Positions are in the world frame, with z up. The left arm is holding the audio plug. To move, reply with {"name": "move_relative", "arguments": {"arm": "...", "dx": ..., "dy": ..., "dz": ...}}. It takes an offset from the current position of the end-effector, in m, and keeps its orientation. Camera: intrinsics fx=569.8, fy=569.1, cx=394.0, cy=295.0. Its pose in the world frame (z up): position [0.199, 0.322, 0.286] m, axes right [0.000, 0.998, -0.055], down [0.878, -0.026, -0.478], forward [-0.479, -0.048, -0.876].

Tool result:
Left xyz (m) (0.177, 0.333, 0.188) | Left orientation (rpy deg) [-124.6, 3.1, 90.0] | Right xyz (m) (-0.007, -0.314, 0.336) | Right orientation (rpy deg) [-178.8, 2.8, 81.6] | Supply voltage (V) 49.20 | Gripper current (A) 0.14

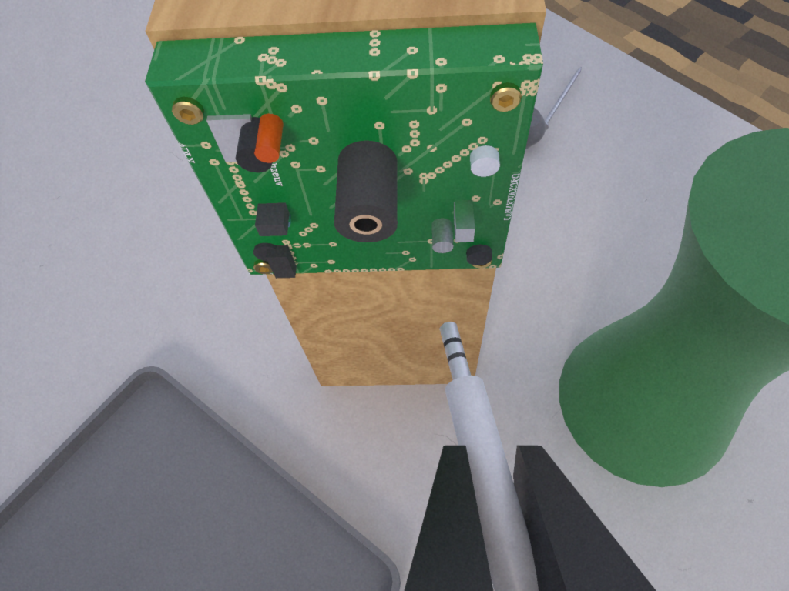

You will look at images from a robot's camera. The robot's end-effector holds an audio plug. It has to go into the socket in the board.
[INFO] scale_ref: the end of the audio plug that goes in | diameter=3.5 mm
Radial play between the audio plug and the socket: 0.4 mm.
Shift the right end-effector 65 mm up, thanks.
{"name": "move_relative", "arguments": {"arm": "right", "dx": 0.000, "dy": 0.000, "dz": 0.065}}
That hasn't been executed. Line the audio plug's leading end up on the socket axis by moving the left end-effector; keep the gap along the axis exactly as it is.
{"name": "move_relative", "arguments": {"arm": "left", "dx": 0.000, "dy": -0.015, "dz": 0.018}}
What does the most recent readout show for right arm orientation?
[-178.8, 2.8, 81.6]
